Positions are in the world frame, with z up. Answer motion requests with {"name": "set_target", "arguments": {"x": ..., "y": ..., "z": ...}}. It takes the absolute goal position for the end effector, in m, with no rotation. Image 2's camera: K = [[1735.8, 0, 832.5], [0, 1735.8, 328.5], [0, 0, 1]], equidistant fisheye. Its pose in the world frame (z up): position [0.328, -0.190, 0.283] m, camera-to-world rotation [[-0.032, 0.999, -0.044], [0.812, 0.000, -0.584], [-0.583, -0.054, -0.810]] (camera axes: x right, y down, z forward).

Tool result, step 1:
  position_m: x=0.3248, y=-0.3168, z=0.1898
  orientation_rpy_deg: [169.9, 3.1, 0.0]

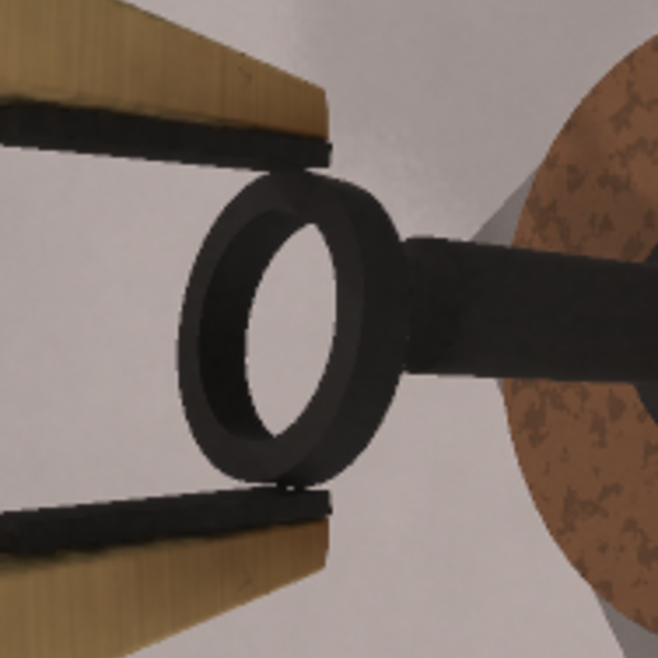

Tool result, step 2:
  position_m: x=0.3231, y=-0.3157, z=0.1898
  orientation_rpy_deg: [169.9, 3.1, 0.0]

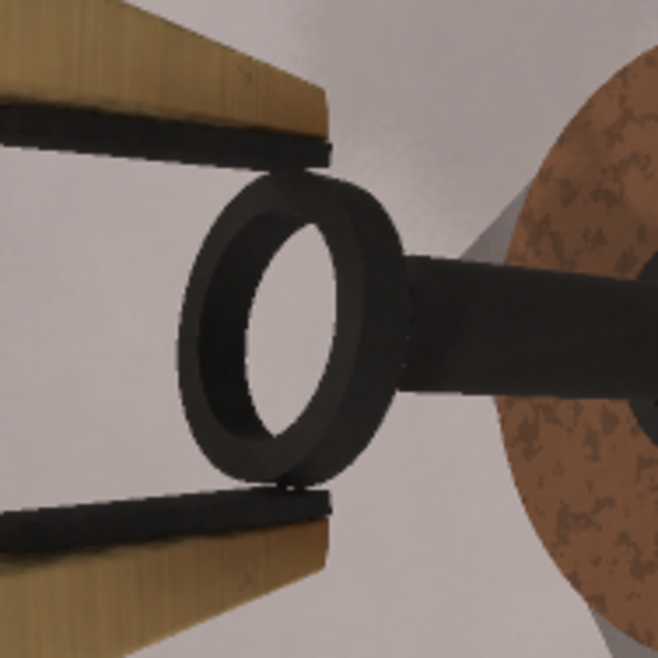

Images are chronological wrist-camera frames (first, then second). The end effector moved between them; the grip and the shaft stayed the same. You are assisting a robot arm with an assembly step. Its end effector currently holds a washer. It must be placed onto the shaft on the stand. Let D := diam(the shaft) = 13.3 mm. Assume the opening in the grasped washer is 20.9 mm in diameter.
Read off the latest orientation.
[169.9, 3.1, 0.0]

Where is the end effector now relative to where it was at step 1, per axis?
x=-0.0017, y=0.0011, z=0.0000
